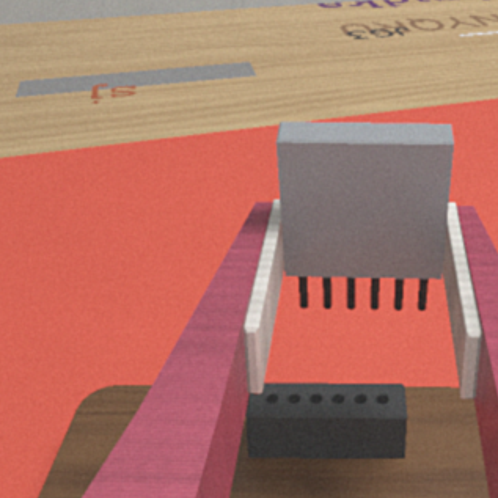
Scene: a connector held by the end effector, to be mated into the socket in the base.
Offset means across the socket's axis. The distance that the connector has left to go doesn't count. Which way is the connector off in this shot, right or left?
It's off to the right.
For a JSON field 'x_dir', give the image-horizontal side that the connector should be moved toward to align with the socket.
left
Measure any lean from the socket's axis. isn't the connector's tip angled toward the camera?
no
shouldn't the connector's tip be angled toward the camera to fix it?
yes
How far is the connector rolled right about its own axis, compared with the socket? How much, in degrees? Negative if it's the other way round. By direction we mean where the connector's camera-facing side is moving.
-2
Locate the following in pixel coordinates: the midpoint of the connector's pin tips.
(362, 306)
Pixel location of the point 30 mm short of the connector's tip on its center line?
(364, 141)
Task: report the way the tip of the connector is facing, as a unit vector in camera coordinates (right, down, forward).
[0.00, 0.83, 0.56]
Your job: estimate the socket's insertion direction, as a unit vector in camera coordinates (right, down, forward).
[0.00, 0.91, 0.42]
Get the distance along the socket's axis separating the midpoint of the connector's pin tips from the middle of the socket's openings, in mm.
17.5 mm
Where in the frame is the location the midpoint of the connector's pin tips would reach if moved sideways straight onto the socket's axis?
(326, 307)
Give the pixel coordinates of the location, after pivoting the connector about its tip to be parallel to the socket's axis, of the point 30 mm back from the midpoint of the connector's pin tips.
(366, 122)
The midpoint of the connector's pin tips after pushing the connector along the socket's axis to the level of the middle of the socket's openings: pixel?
(361, 397)
